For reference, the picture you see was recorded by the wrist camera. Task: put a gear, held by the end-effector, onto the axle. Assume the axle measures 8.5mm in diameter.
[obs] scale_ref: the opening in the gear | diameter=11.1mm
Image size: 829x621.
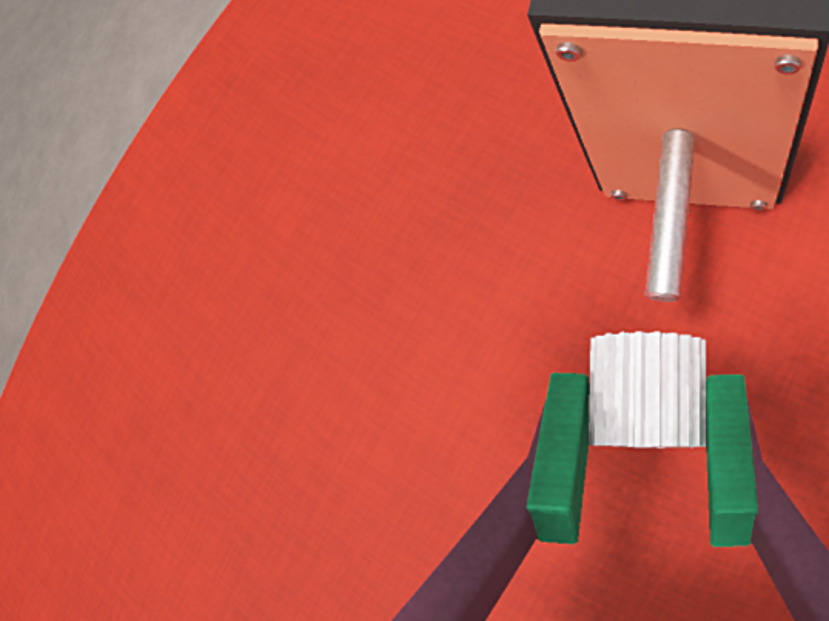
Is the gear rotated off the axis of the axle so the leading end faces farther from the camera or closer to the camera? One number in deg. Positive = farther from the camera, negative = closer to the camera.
3
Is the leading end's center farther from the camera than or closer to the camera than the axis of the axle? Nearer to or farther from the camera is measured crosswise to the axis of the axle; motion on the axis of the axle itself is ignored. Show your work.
Leading end at (648, 342), axle at (662, 299)
Gap along the axis ≈ 13.6 mm
Pushed straight on, it lands at (655, 276)
Its miss has a component of 21.5 px closer to the camera
Scale that way ≈ 0.86 px/mm
Offset = 21.5 / 0.86 = 25.0 mm
So: Closer
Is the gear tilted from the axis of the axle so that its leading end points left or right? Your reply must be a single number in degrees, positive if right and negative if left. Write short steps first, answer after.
Leading end at (648, 342)
20 mm back along its center line: (647, 441)
If it were straight, that would be at (637, 440)
The difference has a component of 9.6 px right
At about 5.23 px/mm, that's 9.6 / 5.23 = 1.8 mm
Its back end leans asin(1.8 / 20) = 5° that way, so its leading end points left
So: -5
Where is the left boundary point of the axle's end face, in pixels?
(647, 297)
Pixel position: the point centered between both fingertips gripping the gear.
(647, 395)
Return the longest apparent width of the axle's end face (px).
29
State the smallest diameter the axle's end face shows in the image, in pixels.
5
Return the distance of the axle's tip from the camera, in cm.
16.4 cm
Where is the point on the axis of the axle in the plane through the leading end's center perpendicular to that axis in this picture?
(656, 354)
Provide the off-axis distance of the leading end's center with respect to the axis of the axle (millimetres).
25.1
